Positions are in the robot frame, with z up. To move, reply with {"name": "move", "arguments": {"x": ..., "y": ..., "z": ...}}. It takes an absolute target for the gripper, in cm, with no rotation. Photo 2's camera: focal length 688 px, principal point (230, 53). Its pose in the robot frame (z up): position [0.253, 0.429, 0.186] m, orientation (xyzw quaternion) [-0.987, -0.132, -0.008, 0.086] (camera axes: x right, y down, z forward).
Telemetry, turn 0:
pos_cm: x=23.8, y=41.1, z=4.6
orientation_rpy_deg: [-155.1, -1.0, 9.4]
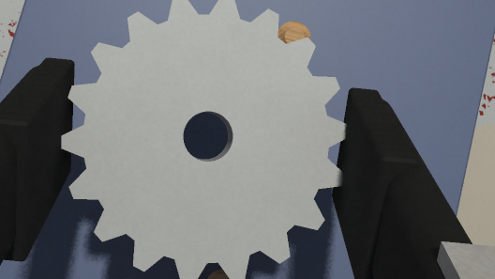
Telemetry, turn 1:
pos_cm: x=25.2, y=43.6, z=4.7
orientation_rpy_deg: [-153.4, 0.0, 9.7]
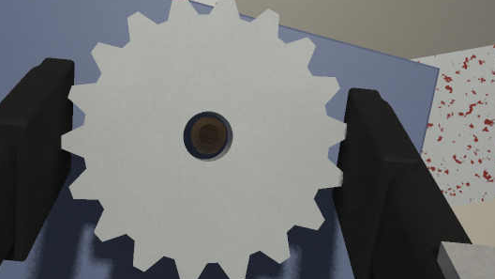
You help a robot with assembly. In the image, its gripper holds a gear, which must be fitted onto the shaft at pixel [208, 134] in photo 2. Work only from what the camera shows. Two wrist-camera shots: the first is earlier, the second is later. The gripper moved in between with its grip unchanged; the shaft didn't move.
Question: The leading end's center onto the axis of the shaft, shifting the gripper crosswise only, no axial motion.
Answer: {"name": "move", "arguments": {"x": 25.3, "y": 43.7, "z": 4.7}}

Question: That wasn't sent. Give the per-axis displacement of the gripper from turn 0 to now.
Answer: x=1.4, y=2.5, z=0.1

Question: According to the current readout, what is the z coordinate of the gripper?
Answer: 4.7
